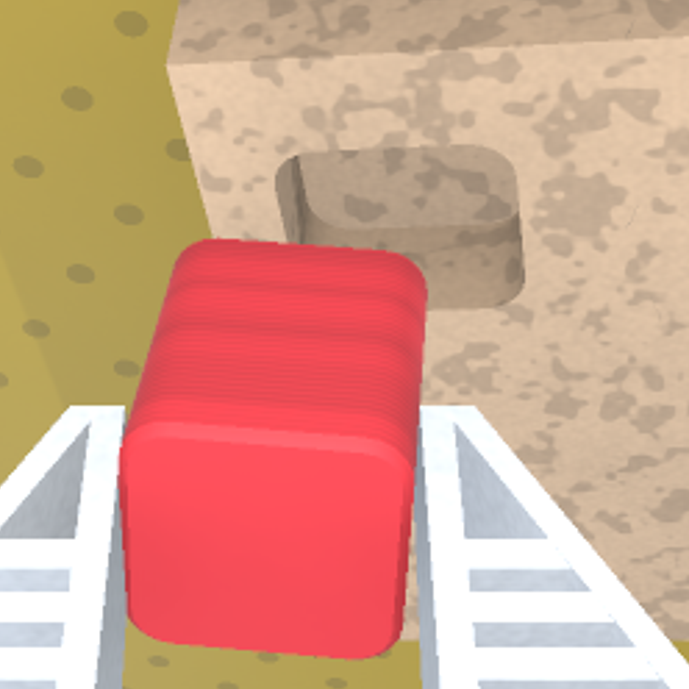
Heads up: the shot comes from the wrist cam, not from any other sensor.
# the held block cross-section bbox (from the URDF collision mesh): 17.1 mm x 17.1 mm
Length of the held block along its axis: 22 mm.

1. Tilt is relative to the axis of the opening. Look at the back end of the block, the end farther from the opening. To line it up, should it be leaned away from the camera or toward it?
Away
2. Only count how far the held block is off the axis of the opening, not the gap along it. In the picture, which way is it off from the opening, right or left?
left
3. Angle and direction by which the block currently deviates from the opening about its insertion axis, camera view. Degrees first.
9° clockwise
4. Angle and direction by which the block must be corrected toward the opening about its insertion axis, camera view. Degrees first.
9° counterclockwise
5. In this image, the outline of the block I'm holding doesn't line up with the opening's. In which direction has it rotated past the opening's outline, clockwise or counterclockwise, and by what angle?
Clockwise, 9°.
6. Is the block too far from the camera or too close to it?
Too close to the camera, by 3.3 mm.
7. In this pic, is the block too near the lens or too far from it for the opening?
Too near
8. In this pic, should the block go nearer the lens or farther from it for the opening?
Farther
